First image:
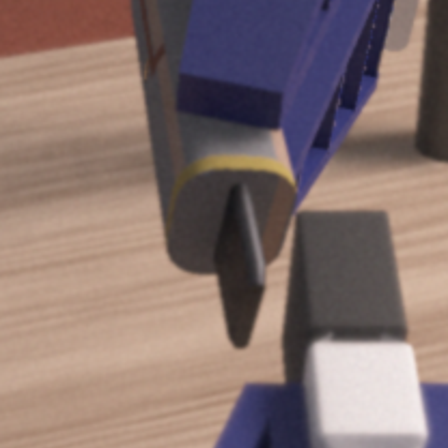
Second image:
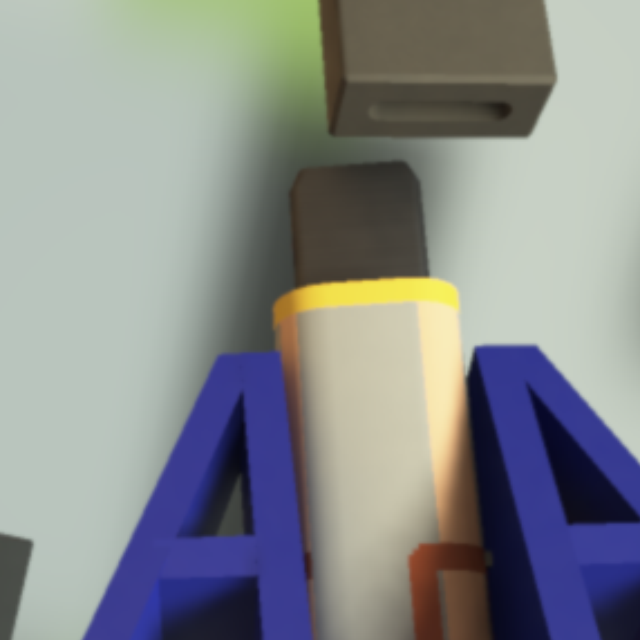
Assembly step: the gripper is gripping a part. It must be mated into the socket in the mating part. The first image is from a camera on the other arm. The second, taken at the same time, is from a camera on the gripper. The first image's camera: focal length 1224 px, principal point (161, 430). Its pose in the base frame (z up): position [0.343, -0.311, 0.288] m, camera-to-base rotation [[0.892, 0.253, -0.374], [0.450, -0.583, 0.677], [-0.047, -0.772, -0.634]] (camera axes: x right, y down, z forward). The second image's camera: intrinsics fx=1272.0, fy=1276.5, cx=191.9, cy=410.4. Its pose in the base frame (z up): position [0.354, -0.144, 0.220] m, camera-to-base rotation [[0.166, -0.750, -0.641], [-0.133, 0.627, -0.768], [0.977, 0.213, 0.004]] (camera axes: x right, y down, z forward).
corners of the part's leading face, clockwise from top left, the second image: (299, 168), (407, 159), (406, 169), (299, 177)
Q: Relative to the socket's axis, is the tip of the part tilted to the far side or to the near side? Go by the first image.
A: far side
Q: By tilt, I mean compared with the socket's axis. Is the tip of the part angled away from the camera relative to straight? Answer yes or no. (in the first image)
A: yes
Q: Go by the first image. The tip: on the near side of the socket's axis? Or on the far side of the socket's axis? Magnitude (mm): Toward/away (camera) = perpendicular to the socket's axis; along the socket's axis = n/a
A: far side, 4.4 mm
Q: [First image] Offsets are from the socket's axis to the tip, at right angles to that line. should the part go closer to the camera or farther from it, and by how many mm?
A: closer to the camera, 4.4 mm
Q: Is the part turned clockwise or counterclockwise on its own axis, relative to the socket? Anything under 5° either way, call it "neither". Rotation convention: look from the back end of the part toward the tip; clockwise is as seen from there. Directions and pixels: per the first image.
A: counterclockwise
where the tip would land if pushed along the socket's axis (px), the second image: (352, 162)
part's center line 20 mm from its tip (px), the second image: (373, 421)
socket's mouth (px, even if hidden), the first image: (331, 277)
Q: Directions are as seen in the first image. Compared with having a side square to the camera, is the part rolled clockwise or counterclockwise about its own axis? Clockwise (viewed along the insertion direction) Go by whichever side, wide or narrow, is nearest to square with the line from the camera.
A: counterclockwise
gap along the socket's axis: 0.6 mm
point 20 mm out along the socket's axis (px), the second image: (470, 363)
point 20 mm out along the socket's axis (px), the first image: (312, 124)
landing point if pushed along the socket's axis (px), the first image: (249, 322)
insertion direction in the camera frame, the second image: [-0.02, -0.92, 0.40]
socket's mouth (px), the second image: (440, 111)
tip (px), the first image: (248, 317)
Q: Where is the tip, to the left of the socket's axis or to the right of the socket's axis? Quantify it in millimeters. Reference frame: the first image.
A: left, 7.1 mm
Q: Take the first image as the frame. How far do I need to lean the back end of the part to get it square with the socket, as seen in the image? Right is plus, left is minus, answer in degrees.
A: 6°
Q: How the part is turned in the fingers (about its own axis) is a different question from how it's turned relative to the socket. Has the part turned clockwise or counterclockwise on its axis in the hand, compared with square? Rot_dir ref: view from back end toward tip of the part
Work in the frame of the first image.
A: counterclockwise
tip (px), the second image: (352, 168)
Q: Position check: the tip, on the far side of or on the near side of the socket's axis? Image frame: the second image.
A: far side
